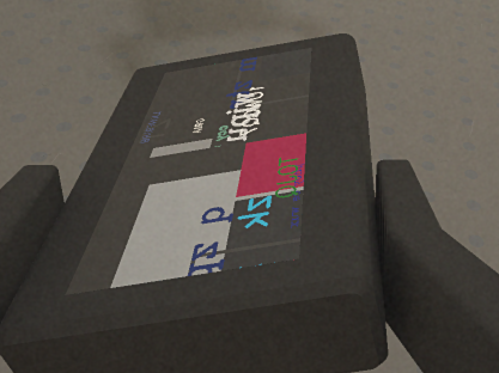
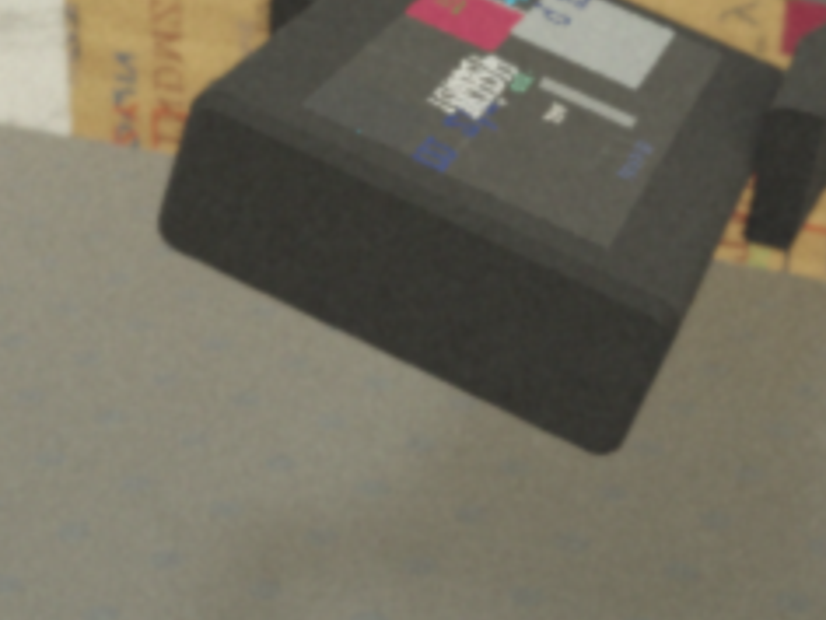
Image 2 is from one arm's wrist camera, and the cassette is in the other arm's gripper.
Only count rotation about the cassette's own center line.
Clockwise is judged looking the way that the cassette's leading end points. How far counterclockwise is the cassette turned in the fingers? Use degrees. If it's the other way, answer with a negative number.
11

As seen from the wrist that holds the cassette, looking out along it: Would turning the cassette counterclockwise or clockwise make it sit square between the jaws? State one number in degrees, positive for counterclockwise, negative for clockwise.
-11

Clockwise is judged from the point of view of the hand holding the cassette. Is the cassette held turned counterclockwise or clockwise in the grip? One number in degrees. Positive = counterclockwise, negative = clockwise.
11
